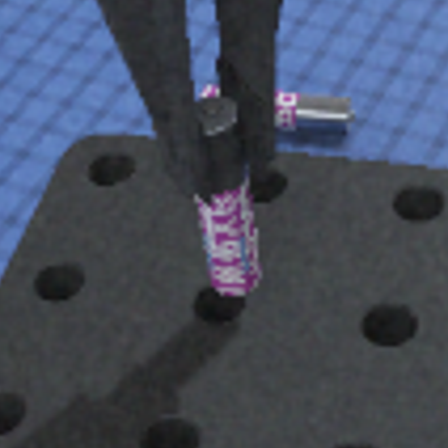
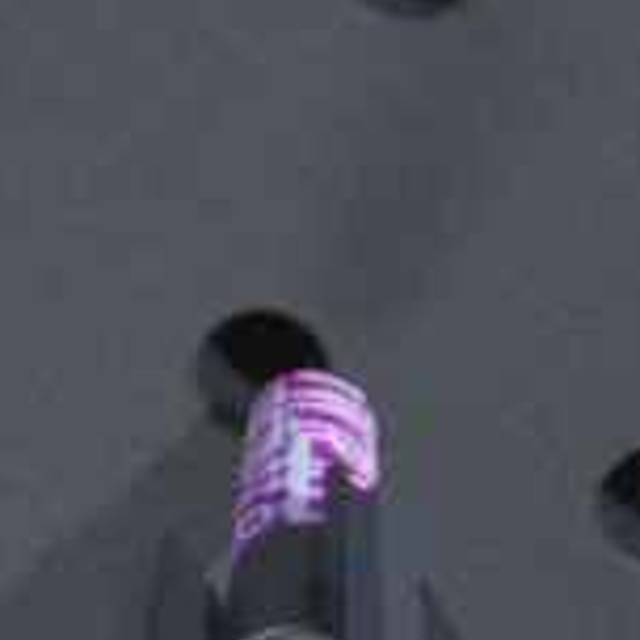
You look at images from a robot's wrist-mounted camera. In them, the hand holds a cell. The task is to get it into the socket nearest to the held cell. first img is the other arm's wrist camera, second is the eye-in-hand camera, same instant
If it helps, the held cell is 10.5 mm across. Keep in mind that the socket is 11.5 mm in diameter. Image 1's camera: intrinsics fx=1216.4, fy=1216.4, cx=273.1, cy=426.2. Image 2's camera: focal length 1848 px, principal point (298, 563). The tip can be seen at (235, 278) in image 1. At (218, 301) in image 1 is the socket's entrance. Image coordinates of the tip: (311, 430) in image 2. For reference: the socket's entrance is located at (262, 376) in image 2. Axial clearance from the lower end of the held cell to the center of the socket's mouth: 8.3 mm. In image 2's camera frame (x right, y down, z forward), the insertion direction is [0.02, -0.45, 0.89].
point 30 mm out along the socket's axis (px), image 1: (202, 199)
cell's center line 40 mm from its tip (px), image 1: (214, 129)
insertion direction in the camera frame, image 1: [0.07, 0.59, 0.80]
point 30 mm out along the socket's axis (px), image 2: (244, 525)
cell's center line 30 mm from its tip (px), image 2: (303, 598)
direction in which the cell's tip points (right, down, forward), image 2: [0.02, -0.45, 0.89]
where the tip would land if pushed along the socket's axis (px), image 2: (313, 393)
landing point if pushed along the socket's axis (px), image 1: (239, 304)
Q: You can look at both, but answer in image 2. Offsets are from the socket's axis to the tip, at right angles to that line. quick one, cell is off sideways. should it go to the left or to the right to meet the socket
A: to the left
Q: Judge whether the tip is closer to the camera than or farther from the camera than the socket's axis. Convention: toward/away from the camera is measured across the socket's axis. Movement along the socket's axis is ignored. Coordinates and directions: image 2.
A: farther
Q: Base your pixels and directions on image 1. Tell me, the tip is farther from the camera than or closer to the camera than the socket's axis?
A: closer
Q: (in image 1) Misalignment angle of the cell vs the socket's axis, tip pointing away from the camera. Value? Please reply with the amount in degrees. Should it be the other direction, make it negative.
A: 0
